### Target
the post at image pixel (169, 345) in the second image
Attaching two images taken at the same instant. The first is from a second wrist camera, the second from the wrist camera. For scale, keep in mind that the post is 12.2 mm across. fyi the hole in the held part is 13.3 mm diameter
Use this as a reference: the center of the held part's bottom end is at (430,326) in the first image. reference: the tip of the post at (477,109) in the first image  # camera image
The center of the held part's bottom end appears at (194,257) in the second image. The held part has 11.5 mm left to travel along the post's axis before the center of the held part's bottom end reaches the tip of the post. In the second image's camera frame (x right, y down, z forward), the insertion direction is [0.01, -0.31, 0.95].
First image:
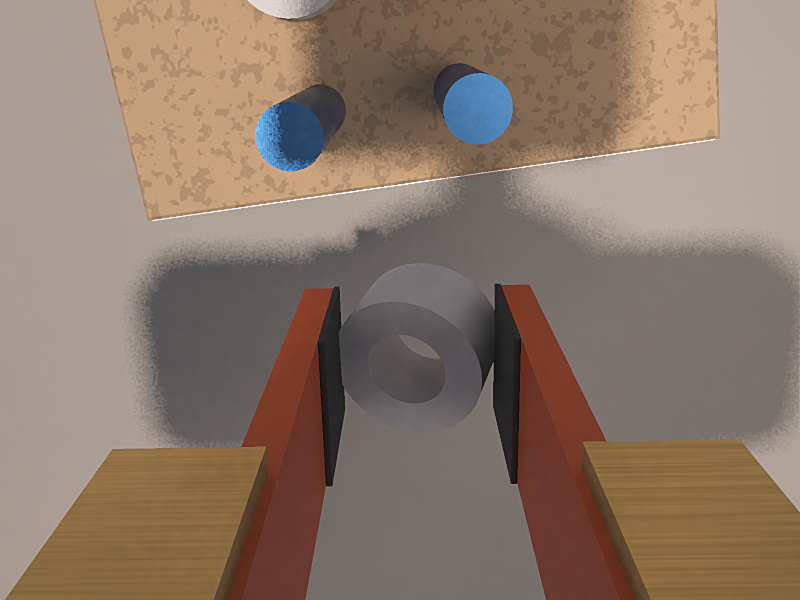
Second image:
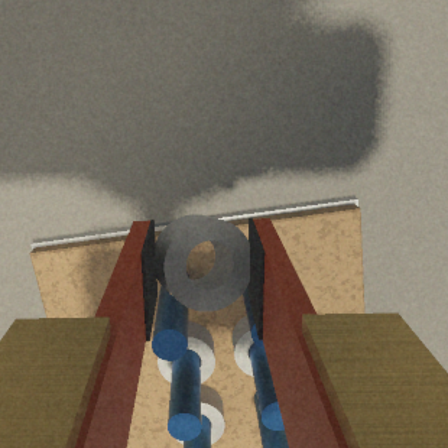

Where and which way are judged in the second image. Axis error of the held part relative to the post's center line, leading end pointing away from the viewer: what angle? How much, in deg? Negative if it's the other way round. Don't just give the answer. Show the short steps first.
Leading end at (194,257)
10 mm back along its center line: (205,262)
If it were straight, that would be at (194,270)
The difference has a component of 7.3 px toward the viewer
At about 3.39 px/mm, that's 7.3 / 3.39 = 2.2 mm
Its tail end leans asin(2.2 / 10) = 13° that way, so its leading end points away from the viewer
So: 13

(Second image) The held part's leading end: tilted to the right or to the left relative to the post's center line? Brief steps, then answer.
Leading end at (194,257)
10 mm back along its center line: (205,262)
If it were straight, that would be at (194,270)
The difference has a component of 10.6 px to the right
At about 3.66 px/mm, that's 10.6 / 3.66 = 2.9 mm
Its tail end leans asin(2.9 / 10) = 17° that way, so its leading end points to the left
So: left

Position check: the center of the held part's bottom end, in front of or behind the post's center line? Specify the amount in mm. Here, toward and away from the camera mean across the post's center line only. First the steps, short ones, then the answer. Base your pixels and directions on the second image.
Leading end at (194,257), post at (169,345)
Gap along the axis ≈ 11.5 mm
Pushed straight on, it lands at (194,243)
Its miss has a component of 102.8 px toward the viewer
Scale that way ≈ 2.78 px/mm
Offset = 102.8 / 2.78 = 37.0 mm
So: in front, 37.0 mm

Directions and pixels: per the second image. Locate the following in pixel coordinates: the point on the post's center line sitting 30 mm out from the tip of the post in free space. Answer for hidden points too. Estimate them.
(164,402)

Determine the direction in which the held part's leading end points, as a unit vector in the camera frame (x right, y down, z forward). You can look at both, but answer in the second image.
[-0.29, -0.10, 0.95]

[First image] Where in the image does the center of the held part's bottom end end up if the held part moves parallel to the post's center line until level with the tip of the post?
(428,306)
